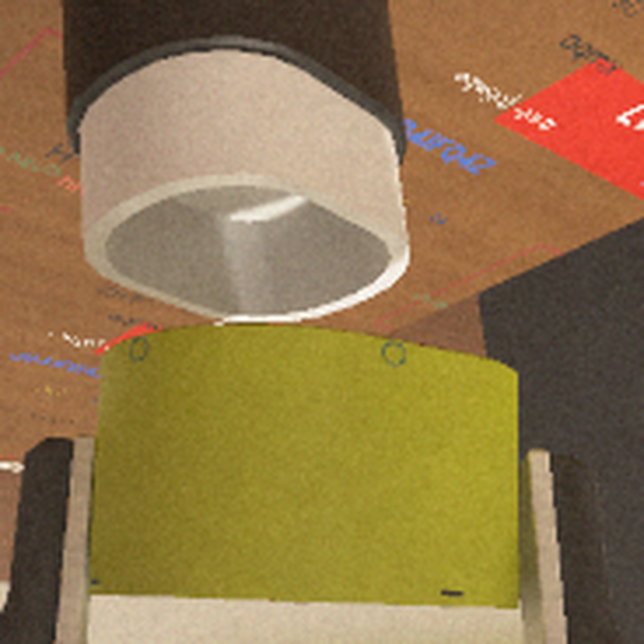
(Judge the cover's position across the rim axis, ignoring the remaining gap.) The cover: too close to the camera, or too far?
Too close
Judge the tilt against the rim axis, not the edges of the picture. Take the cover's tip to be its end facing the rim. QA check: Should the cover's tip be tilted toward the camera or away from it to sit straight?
The tip should be tilted 9° away from the camera.
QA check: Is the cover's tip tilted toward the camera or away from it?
The tip is tilted 9° toward the camera.
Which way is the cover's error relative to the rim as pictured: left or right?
Right
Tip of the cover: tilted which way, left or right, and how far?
7° to the right
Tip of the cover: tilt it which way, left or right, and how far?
7° to the left
